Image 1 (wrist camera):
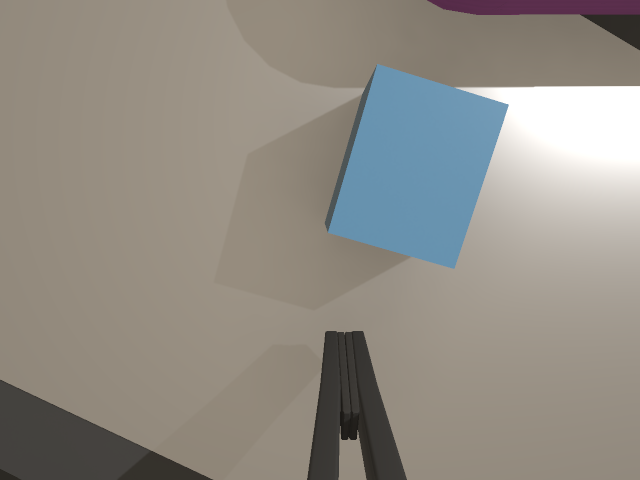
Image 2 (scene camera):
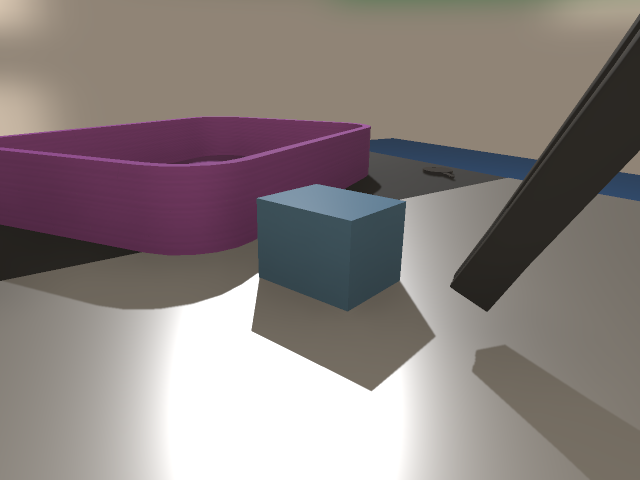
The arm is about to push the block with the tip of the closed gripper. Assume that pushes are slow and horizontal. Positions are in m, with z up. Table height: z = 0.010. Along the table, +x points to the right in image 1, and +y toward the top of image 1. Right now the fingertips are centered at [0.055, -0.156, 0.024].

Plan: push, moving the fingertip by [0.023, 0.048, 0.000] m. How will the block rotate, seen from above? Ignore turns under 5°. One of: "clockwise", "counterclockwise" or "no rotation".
counterclockwise

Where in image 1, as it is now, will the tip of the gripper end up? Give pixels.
[415, 205]

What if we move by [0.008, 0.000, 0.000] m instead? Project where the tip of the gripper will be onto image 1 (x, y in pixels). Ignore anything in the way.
[366, 346]
